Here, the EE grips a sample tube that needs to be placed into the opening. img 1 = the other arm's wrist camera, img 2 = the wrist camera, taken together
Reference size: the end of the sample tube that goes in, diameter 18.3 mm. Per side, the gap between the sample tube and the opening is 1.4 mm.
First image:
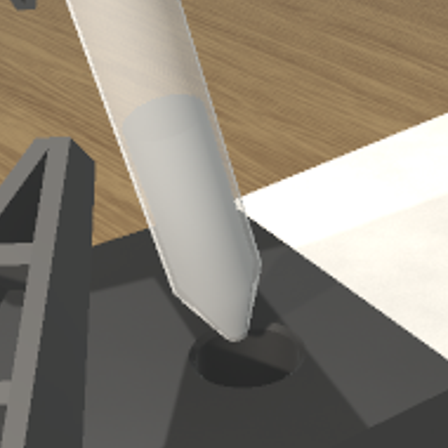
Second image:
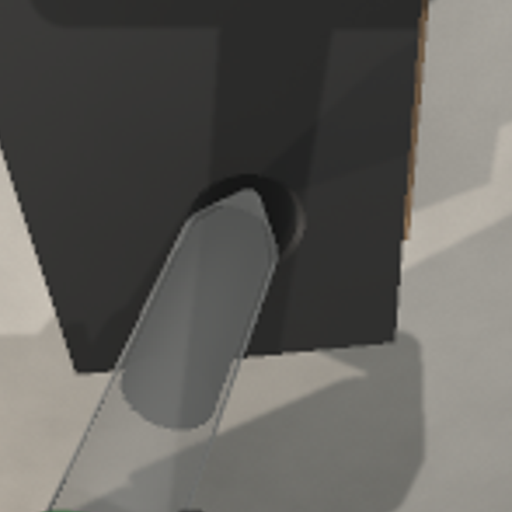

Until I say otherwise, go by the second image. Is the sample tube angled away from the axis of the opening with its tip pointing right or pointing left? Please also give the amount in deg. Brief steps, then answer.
Tip at (248, 200)
50 mm back along its center line: (175, 375)
If it were straight, that would be at (255, 375)
The difference has a component of 80.1 px left
At about 6.37 px/mm, that's 80.1 / 6.37 = 12.6 mm
Its rear end leans asin(12.6 / 50) = 15° that way, so its tip points right
Answer: 15 deg right
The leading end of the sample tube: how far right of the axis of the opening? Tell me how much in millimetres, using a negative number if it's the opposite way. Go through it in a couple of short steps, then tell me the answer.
Tip at (248, 200), opening at (244, 227)
Gap along the axis ≈ 0.7 mm
Pushed straight in, it lands at (248, 198)
Its miss has a component of 4.8 px right
Scale that way ≈ 5.1 px/mm
Offset = 4.8 / 5.1 = 0.9 mm
Answer: 0.9
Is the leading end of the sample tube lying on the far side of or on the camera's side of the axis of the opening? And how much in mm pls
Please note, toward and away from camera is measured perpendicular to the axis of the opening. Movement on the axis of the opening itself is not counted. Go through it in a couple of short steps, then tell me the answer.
The second image: tip at (248, 200), opening at (244, 227)
The first image: tip at (236, 333), opening at (247, 352)
Let g be the gap along the axis, d the offset away from the second image's camera, and s the offset to the right in the second image
s ≈ 0.9 mm
In the second image it looks -4.9 mm out along the axis: 0.54 g + 0.84 d = -4.9
In the first image it looks 4.0 mm out along the axis: 0.82 g - 0.5 d + 0.27 s = 4.0
Solving: g = 0.7 mm, d = -6.3 mm
Answer: 6.3 mm to the camera's side
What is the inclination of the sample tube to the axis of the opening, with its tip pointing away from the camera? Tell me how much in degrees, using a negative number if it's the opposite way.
-1
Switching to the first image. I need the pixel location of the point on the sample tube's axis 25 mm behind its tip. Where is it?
(205, 241)
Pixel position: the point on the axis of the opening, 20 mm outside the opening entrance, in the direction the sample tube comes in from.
(245, 268)
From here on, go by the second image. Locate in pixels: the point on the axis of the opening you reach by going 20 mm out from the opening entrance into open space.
(246, 288)
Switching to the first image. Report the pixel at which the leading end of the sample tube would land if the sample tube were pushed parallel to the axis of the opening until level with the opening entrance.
(236, 336)
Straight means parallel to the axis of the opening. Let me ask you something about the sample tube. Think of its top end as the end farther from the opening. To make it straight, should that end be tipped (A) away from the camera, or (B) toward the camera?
A
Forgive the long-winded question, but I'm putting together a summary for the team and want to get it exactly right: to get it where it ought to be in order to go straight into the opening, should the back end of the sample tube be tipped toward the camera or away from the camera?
Away
